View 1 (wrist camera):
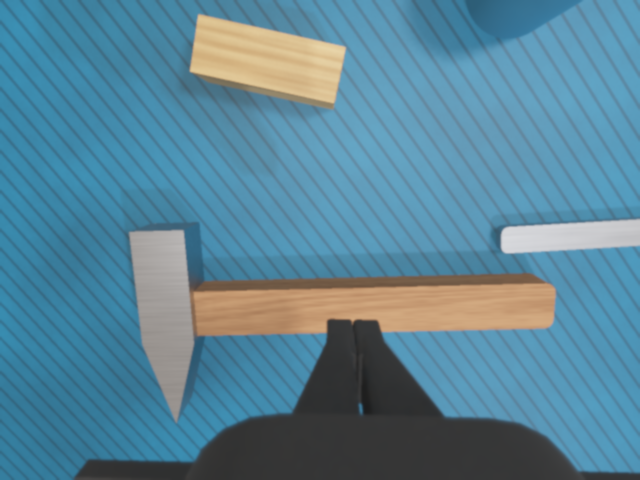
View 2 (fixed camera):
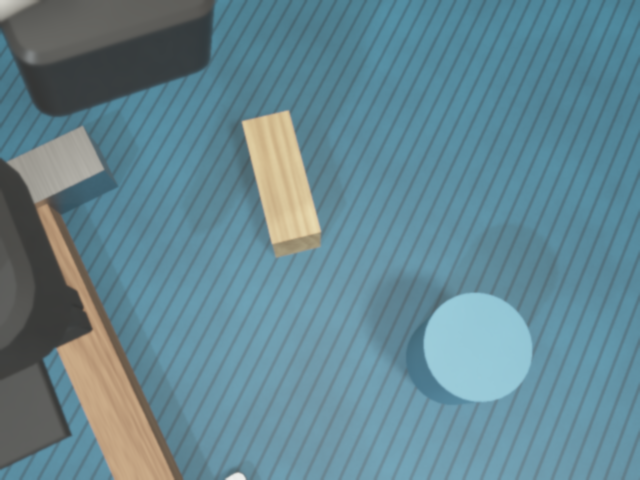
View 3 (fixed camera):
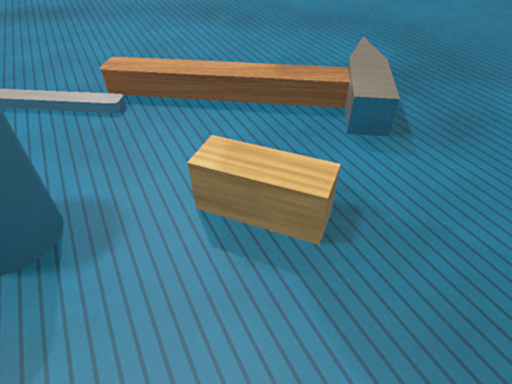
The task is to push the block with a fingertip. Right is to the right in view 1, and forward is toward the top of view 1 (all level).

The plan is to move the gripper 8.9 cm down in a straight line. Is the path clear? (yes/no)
no
